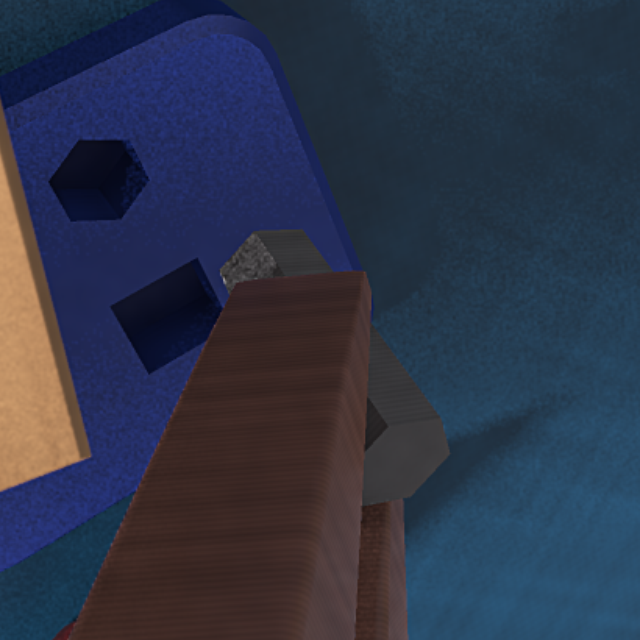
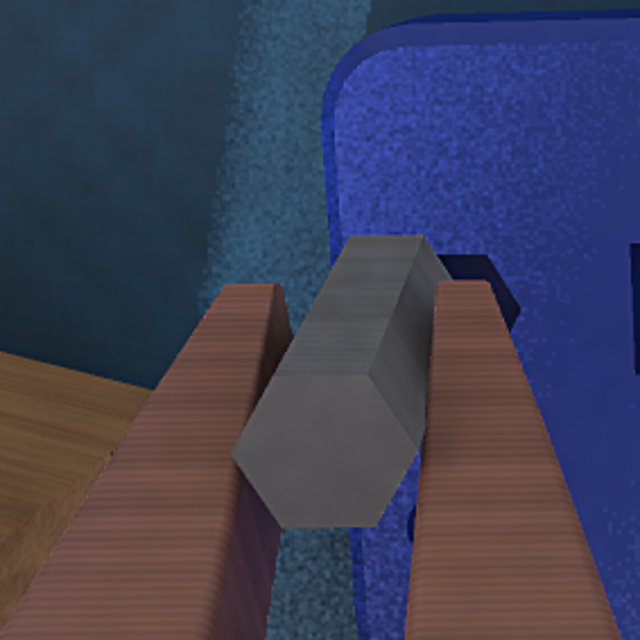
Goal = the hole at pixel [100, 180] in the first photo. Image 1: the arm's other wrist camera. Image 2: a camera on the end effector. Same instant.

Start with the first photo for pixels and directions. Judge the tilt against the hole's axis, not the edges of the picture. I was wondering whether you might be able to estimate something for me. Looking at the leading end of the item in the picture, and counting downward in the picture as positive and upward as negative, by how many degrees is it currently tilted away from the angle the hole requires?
-9.7°
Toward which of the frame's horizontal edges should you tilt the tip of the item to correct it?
Toward the bottom edge
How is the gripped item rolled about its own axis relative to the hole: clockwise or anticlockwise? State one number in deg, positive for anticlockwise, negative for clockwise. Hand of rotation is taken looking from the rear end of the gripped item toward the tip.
-1.7
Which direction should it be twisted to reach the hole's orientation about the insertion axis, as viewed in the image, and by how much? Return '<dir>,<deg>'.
counterclockwise,1.7
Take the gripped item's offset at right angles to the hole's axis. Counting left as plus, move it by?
9.2 mm
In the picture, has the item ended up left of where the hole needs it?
No
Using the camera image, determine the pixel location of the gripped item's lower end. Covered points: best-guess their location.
[267, 267]
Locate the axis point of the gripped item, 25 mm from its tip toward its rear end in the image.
[375, 426]
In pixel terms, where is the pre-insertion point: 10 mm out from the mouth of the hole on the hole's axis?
[125, 215]
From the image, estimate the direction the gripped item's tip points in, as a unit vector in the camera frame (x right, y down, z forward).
[-0.52, -0.54, 0.66]
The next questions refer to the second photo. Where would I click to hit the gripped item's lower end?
[389, 296]
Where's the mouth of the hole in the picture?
[458, 309]
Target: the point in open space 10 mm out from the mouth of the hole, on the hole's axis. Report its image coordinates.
[428, 339]
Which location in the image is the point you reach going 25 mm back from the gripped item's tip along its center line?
[337, 421]
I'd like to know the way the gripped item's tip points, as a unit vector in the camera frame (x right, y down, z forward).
[0.00, -0.22, 0.98]
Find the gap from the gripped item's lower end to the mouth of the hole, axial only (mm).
28.9 mm
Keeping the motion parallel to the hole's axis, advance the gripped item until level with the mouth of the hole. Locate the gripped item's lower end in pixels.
[481, 215]
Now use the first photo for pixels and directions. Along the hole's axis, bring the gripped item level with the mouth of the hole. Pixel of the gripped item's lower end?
[175, 163]
